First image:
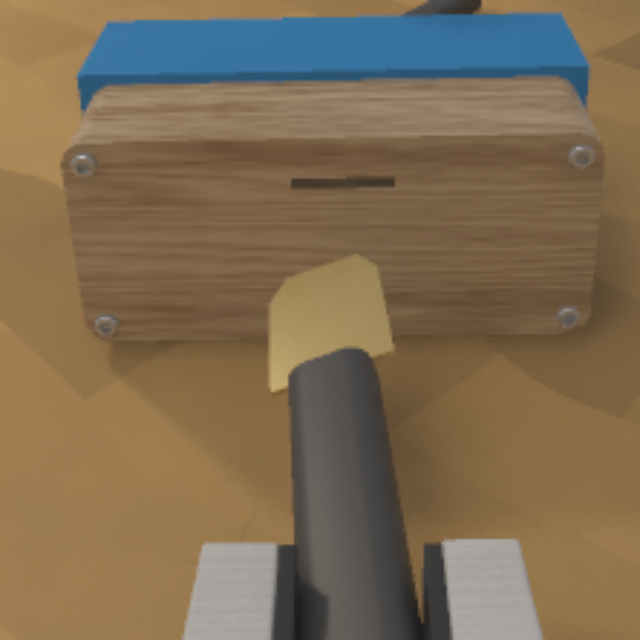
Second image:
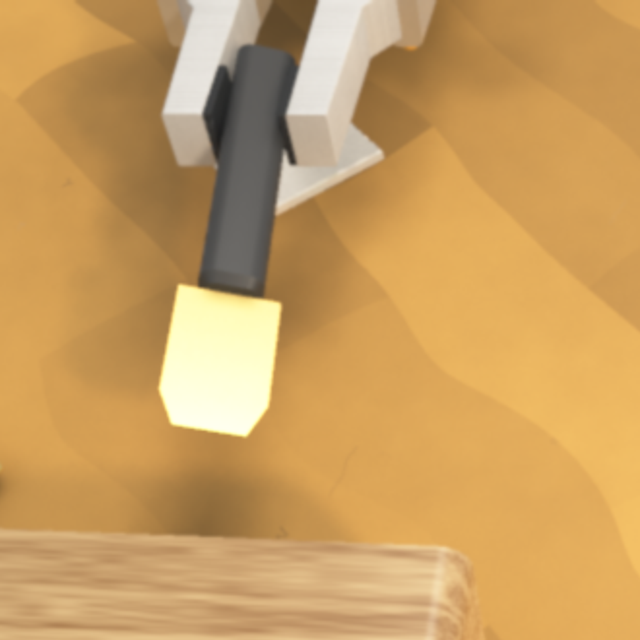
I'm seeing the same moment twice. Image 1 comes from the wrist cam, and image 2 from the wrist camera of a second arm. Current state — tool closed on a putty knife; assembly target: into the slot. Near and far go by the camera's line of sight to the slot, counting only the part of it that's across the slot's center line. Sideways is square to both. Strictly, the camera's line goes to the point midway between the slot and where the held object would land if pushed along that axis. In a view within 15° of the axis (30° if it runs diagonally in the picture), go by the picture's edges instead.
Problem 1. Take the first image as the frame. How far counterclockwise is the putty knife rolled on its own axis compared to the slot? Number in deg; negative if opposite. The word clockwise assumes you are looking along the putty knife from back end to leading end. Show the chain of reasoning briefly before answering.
Across its leading end, its midline runs from (287, 279) to (356, 255)
Matched to the slot, that would run from (284, 269) to (358, 265)
So it's rolled about 19° counterclockwise
So: 19
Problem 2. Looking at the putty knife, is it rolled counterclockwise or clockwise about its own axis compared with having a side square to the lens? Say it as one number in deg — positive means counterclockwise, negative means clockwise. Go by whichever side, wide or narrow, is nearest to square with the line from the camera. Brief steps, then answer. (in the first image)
Across its leading end, its midline runs from (287, 279) to (356, 255)
Square to the camera, that would run from (285, 271) to (358, 263)
So it's rolled about 15° counterclockwise
So: 15
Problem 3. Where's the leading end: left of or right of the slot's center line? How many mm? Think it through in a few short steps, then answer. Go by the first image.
Leading end at (321, 267), slot at (343, 183)
Gap along the axis ≈ 35.0 mm
Pushed straight in, it lands at (324, 183)
Its miss has a component of 18.6 px left
Scale that way ≈ 4.36 px/mm
Offset = 18.6 / 4.36 = 4.3 mm
So: left, 4.3 mm
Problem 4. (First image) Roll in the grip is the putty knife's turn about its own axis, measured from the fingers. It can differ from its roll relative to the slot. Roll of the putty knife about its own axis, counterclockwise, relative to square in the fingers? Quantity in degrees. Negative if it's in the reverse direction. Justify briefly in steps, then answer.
Across its leading end, its midline runs from (287, 279) to (356, 255)
Square in the fingers, that would run from (284, 269) to (358, 265)
So it's rolled about 19° counterclockwise
So: 19
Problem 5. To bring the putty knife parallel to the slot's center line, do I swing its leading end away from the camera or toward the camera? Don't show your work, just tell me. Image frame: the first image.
toward
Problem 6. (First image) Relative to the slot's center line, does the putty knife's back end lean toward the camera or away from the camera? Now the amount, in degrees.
toward, 4 deg
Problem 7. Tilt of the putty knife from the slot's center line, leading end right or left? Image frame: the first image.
left
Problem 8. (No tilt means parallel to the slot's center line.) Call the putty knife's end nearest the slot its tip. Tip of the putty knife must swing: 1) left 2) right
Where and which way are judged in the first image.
2
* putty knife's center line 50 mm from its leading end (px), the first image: (338, 423)
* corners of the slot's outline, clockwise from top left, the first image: (290, 179), (395, 177), (395, 187), (291, 189)
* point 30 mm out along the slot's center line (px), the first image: (342, 253)
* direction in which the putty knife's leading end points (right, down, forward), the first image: [-0.07, -0.37, 0.92]
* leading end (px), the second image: (209, 430)
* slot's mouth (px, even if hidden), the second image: (149, 568)
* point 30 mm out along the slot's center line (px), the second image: (183, 448)
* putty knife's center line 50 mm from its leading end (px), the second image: (237, 250)
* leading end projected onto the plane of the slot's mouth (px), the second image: (170, 569)
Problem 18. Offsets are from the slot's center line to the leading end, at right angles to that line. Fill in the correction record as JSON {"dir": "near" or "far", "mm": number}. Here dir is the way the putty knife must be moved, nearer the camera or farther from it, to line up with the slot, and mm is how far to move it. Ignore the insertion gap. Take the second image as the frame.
{"dir": "far", "mm": 1.8}
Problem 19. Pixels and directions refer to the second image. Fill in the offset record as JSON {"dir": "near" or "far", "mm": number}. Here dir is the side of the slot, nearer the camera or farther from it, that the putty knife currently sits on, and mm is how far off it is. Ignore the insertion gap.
{"dir": "near", "mm": 1.8}
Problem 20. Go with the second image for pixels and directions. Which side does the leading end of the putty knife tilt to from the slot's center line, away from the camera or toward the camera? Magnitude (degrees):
away, 2 deg
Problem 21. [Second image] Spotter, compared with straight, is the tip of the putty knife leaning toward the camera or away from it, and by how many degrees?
Away from the camera, 2°
